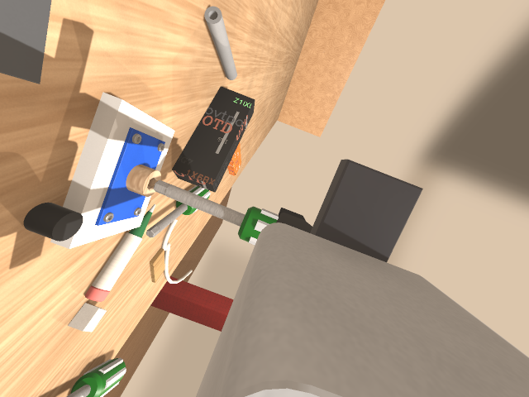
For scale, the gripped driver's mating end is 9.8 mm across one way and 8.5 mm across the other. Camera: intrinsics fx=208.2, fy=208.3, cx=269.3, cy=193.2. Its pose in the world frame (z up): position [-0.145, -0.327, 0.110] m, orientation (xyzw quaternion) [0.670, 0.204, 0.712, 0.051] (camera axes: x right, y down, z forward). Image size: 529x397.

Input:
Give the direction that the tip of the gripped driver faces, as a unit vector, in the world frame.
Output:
[-0.02, 0.02, -1.00]

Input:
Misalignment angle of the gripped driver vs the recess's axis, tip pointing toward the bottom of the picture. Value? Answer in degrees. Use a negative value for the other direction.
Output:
-1

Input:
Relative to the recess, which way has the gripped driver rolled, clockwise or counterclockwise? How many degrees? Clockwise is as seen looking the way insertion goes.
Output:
Hard to tell from this view: probably between 17° clockwise and 18° counterclockwise. A closer look or another angle would help.

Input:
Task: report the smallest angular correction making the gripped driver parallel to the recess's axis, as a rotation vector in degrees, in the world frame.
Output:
[-1, -1, 0]

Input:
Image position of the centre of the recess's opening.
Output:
[152, 183]

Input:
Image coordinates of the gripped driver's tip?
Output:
[156, 185]

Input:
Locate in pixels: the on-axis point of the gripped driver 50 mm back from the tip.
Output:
[218, 210]

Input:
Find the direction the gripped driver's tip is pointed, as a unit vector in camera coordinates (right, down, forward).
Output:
[-0.92, -0.38, -0.04]

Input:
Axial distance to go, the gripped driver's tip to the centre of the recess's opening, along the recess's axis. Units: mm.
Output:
3 mm

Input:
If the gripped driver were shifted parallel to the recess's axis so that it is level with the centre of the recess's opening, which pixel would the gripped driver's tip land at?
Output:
[152, 183]
